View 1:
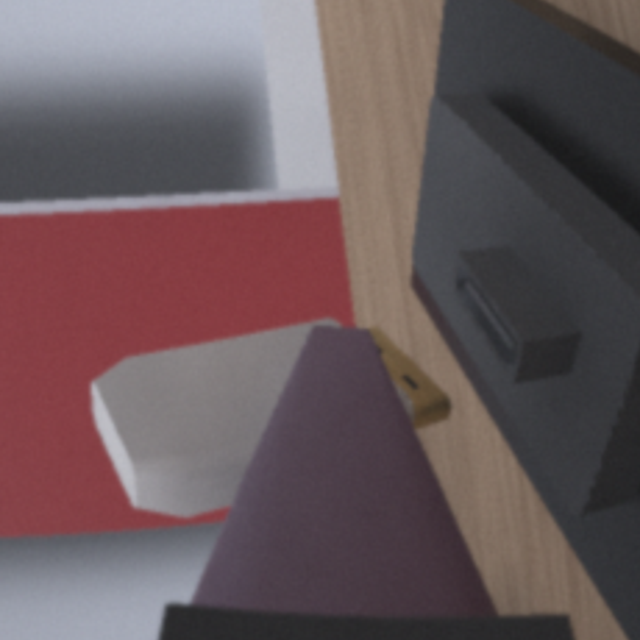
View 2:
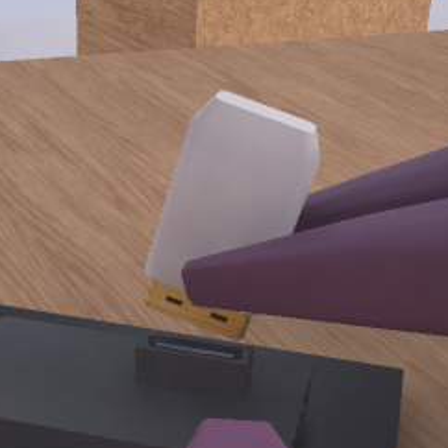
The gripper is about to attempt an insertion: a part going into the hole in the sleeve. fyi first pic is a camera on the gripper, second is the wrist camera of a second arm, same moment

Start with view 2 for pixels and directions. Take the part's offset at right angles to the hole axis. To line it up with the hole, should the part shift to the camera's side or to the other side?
the other side

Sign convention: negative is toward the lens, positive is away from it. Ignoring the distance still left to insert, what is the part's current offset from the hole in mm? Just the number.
-8.7

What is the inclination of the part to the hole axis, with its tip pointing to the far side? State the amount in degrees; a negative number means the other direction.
0

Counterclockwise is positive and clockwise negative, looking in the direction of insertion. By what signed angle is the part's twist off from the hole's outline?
+2°

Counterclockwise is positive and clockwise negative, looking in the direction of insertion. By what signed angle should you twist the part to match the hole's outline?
-2°
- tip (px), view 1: (409, 371)
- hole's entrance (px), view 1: (484, 314)
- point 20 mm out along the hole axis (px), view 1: (366, 328)
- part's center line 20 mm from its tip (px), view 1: (299, 400)
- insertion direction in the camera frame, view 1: [0.96, -0.04, 0.26]
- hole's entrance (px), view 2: (194, 347)
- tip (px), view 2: (193, 319)
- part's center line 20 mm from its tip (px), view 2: (221, 239)
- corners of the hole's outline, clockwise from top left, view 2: (149, 333), (247, 349), (242, 361), (142, 345)
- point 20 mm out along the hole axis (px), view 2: (198, 270)
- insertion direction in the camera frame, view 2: [-0.05, 0.88, 0.47]
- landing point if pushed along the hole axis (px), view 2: (191, 366)
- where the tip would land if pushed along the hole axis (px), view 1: (479, 360)
